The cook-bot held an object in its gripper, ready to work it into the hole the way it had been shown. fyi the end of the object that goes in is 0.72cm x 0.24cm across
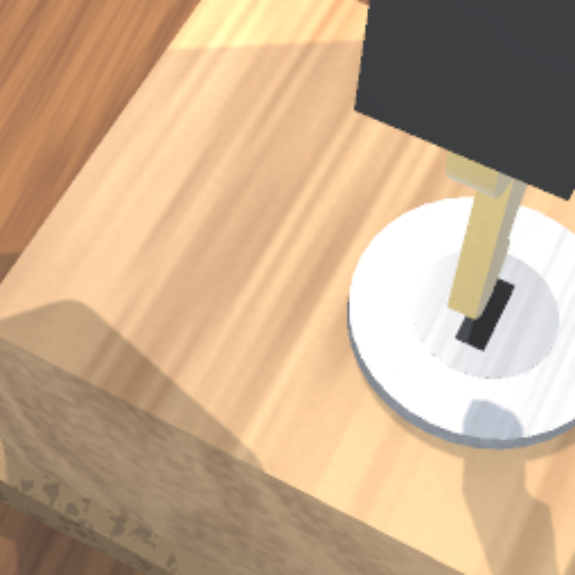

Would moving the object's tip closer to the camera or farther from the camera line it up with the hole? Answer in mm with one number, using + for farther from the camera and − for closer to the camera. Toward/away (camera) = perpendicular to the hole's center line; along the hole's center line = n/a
+4.5
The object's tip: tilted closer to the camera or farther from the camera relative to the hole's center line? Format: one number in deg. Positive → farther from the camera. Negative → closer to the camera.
-3
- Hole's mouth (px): [485, 311]
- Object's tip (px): [472, 299]
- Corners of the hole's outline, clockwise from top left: [486, 272], [515, 285], [483, 352], [454, 338]
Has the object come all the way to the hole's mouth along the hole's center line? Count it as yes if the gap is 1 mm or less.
No
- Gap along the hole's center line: 9.1 mm
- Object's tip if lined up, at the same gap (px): [500, 260]
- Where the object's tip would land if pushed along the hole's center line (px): [458, 350]
